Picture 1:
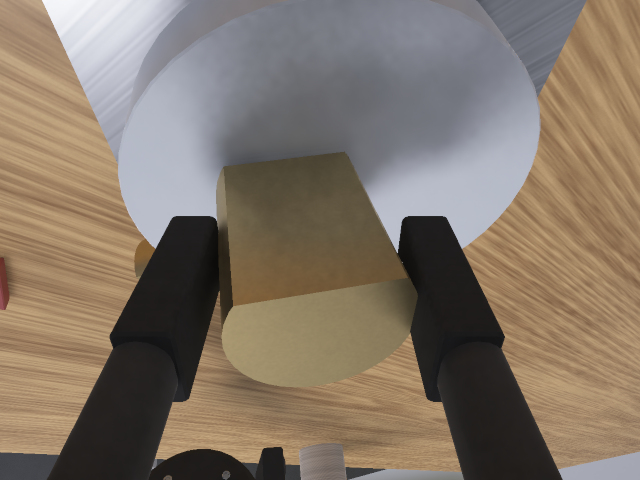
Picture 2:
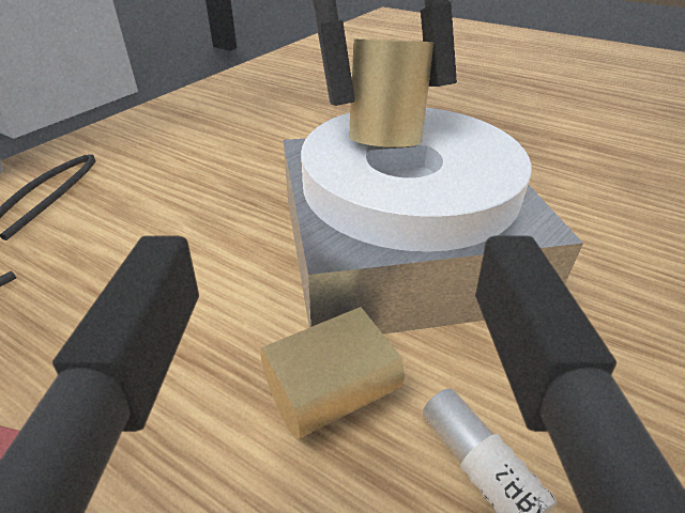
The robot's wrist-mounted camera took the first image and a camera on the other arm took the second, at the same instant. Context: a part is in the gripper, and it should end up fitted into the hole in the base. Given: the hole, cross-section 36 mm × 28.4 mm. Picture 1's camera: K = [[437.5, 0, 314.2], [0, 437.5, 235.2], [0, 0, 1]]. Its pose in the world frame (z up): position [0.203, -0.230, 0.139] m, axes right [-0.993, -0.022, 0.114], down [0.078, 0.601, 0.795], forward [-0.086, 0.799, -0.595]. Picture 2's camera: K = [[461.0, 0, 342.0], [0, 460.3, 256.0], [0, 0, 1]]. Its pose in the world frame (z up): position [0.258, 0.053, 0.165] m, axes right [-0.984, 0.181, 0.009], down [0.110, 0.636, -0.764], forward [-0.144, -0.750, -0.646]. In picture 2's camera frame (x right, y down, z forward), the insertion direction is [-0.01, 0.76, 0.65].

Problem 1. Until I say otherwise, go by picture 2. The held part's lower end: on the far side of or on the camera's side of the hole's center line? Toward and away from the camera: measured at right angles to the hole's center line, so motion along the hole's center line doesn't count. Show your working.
Picture 2: leading end at x=385, y=138, hole at x=404, y=158
Picture 1: leading end at x=288, y=194, hole at x=308, y=218
Let g be the gap along the axis, d the offset away from picture 2's camera, and s the offset to the right in picture 2
s ≈ -9.9 mm
In picture 2 it looks 8.6 mm out along the axis: 0.88 g + 0.47 d + 0.01 s = 8.6
In picture 1 it looks -6.7 mm out along the axis: 0.78 g - 0.58 d + 0.25 s = -6.7
Solving: g = 3.5 mm, d = 12.0 mm
Answer: far side
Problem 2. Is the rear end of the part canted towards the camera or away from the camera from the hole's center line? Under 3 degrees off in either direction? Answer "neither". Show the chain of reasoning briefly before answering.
If it were straight, the part would be seen about 64° from end-on
It's seen about 78° from end-on
Its rear end leans 78 - 64 = 14° away from the camera, so its leading end points towards the camera
Answer: away
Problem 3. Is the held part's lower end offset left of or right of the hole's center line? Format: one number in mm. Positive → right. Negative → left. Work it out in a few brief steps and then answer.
Leading end at x=385, y=138, hole at x=404, y=158
Gap along the axis ≈ 3.5 mm
Pushed straight in, it lands at x=384, y=145
Its miss has a component of 20.8 px left
Scale that way ≈ 2.09 px/mm
Offset = 20.8 / 2.09 = 10.0 mm
Answer: -10.0
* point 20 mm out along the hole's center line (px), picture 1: x=316, y=278
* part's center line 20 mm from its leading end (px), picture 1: x=301, y=245
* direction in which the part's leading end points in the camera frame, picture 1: [-0.19, -0.63, 0.75]
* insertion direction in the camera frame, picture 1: [-0.11, -0.80, 0.60]
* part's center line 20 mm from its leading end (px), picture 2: x=388, y=95
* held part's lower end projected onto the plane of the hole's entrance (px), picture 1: x=286, y=183
